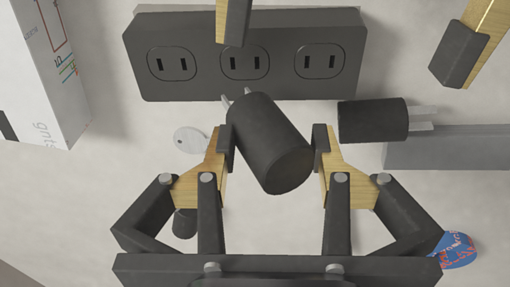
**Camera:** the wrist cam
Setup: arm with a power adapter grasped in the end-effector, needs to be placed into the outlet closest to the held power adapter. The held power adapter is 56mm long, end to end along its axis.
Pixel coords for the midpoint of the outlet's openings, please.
(244, 63)
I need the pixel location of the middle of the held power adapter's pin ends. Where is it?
(234, 95)
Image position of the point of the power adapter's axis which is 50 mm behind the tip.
(283, 162)
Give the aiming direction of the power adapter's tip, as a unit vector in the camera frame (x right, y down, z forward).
[-0.44, -0.64, 0.63]
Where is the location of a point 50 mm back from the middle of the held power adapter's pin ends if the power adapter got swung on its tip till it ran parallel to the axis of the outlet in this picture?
(224, 169)
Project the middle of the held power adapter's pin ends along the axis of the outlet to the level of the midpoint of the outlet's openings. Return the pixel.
(236, 77)
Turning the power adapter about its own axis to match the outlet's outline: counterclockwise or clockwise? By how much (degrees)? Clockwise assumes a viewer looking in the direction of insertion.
0.0°
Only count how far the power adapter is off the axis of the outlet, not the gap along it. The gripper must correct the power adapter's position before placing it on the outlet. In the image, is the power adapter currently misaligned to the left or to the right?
To the left
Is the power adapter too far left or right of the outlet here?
left
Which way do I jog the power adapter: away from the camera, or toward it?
toward
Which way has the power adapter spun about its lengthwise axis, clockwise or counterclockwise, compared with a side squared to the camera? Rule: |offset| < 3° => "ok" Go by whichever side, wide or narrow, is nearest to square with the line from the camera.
clockwise
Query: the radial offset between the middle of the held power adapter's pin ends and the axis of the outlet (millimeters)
9.5 mm
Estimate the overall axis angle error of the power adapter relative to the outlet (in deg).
27.9°
